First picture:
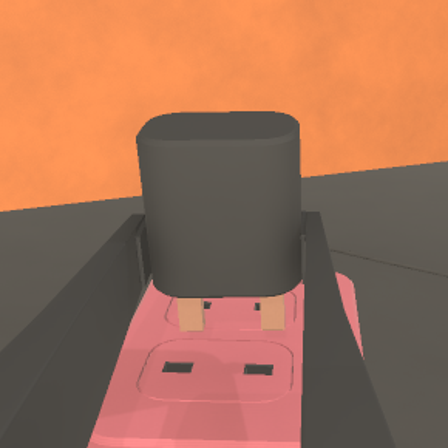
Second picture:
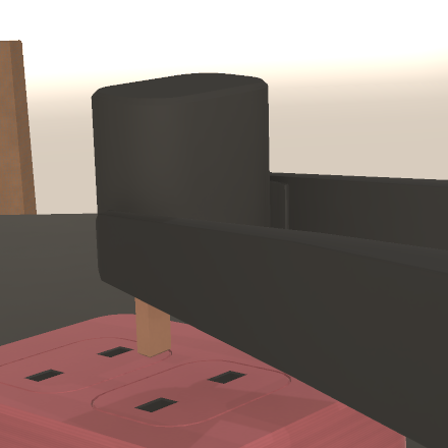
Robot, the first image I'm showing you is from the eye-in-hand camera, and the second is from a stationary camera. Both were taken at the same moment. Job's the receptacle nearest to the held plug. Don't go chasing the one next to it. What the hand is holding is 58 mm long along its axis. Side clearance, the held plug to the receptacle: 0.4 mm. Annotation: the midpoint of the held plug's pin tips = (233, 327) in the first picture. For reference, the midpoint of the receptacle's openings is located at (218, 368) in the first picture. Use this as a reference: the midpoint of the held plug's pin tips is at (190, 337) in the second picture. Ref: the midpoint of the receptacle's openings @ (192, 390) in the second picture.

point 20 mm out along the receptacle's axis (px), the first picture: (217, 302)
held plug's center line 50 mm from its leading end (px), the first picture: (221, 154)
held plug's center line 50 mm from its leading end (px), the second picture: (183, 119)
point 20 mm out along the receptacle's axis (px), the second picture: (186, 303)
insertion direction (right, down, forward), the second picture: [0.05, 0.99, 0.14]
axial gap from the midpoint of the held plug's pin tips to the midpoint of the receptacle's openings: 0.011 m
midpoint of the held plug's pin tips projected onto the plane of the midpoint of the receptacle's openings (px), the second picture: (193, 383)
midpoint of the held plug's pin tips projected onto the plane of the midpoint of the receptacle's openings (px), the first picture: (233, 362)
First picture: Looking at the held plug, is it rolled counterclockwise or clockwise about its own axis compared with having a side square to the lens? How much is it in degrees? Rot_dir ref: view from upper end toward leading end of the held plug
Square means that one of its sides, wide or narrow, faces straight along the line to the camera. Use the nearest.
clockwise, 7.7°
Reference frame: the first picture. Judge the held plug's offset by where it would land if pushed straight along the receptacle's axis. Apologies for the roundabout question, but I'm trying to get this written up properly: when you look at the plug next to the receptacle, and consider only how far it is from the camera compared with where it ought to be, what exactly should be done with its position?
Move it closer to the camera
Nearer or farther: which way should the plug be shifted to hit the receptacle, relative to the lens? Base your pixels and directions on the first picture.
Nearer
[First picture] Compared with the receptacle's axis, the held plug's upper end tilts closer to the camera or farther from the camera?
closer
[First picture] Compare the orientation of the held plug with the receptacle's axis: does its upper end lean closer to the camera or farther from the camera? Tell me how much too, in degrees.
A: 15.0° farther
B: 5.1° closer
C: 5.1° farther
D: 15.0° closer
B
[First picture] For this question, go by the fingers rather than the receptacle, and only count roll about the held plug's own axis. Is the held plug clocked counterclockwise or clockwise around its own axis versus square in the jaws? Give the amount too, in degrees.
0.0°
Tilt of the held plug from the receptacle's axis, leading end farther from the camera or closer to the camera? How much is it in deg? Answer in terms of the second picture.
farther, 5.8°
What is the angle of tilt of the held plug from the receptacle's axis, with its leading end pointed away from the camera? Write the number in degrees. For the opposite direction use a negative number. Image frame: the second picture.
5.8
